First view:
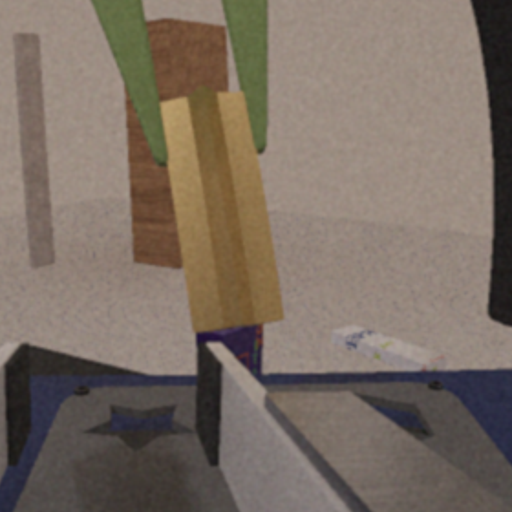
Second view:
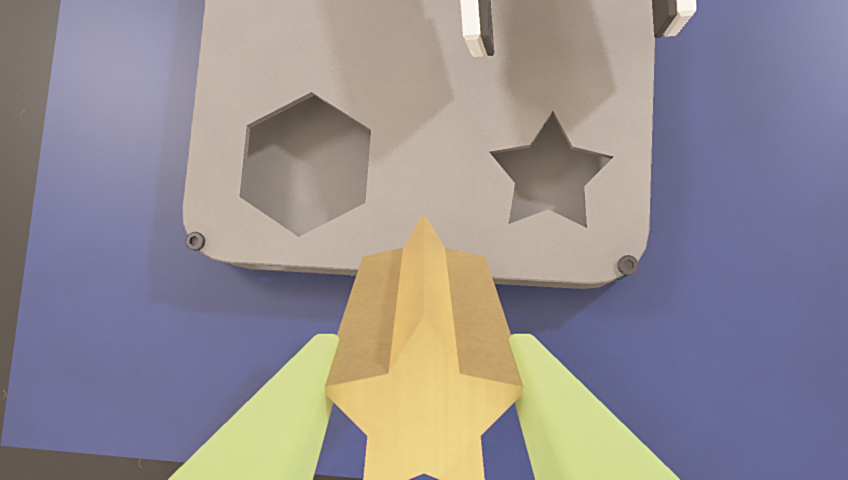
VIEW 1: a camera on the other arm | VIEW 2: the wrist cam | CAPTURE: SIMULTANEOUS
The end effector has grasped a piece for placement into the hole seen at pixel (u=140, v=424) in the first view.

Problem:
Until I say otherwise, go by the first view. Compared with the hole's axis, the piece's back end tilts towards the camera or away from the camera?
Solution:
away
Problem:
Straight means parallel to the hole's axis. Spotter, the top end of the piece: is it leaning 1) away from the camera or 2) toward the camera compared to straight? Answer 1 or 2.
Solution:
1
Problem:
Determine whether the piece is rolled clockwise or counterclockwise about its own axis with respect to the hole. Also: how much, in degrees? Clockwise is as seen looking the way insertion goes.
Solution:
counterclockwise, 3 degrees
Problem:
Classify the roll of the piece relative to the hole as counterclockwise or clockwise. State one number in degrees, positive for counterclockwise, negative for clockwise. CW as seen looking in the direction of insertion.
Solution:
3
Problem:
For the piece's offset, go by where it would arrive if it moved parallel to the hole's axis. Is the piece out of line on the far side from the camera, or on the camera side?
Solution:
On the far side from the camera, 31 mm.
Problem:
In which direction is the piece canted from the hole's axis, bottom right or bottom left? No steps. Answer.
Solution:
right
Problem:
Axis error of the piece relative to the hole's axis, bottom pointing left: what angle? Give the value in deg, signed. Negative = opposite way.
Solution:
-7
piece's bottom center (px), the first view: [237, 327]
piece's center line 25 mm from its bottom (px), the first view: [226, 253]
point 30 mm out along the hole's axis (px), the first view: [136, 329]
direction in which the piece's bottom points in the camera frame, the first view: [0.13, 0.99, -0.03]
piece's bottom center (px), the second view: [424, 275]
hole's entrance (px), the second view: [549, 173]
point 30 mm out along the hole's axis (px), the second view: [557, 146]
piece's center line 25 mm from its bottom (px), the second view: [424, 305]
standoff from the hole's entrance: 2.0 cm
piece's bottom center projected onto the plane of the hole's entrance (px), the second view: [431, 281]
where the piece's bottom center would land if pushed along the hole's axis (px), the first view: [237, 382]
